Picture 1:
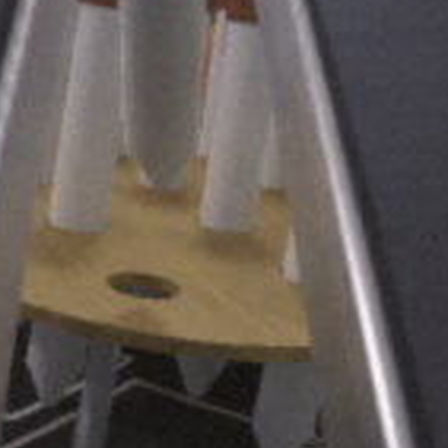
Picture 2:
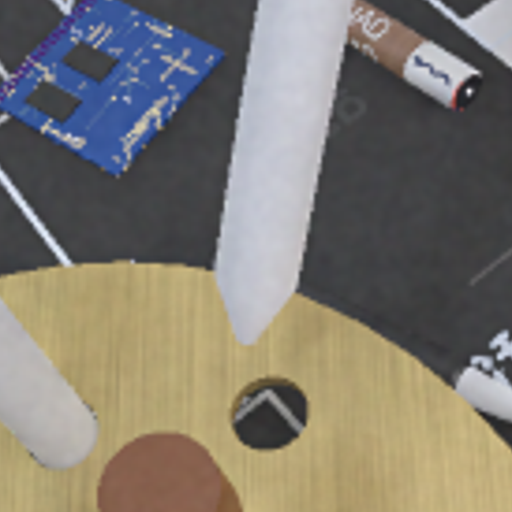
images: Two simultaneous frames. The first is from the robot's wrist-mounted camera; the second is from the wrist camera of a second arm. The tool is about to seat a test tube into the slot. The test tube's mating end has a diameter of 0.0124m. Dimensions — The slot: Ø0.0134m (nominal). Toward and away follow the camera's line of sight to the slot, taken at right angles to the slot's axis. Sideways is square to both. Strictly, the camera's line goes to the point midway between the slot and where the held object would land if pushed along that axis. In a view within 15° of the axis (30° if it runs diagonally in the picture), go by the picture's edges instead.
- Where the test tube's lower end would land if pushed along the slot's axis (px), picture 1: (144, 291)
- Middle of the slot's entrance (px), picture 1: (144, 285)
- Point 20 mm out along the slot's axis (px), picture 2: (239, 359)
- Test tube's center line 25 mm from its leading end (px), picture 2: (269, 196)
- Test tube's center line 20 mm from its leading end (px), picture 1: (162, 100)
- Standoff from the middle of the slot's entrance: 20.9 mm
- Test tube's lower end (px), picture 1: (162, 183)
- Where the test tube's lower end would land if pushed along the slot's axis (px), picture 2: (276, 396)
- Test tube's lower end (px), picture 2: (246, 338)
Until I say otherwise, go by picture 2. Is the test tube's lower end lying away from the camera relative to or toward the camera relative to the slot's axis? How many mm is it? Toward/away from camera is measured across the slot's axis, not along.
2.2 mm away
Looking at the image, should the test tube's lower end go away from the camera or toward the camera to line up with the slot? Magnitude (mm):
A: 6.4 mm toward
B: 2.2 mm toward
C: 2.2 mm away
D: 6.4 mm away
B
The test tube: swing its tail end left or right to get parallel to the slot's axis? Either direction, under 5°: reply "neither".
Left
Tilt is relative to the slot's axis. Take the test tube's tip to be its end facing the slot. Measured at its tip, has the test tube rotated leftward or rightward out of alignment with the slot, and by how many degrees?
Leftward, 30°
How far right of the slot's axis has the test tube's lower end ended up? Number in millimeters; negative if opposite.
2.4
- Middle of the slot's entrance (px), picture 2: (269, 413)
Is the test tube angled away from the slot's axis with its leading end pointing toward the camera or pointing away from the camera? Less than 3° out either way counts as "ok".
Toward
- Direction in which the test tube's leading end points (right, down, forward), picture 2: [-0.25, 0.86, 0.45]
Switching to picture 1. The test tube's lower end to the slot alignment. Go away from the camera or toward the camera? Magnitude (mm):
3.2 mm away
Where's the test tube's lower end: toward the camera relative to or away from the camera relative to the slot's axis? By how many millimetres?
3.2 mm toward
